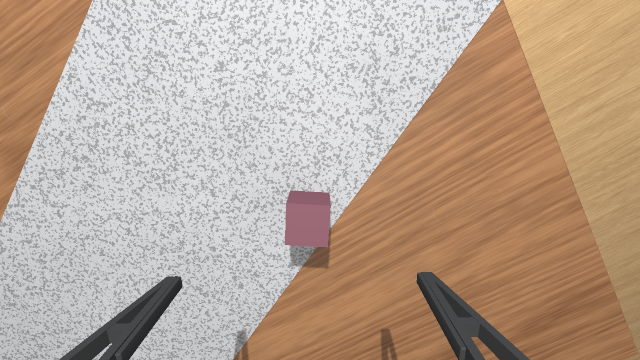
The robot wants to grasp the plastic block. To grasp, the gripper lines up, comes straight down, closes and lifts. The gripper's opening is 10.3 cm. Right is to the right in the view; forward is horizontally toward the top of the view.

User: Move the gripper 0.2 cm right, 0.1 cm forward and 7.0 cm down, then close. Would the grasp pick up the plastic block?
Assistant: Yes

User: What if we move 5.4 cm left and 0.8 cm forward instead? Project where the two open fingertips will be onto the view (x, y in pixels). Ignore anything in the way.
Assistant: (54, 265) and (293, 261)

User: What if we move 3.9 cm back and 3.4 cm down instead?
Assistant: (217, 303) and (391, 300)
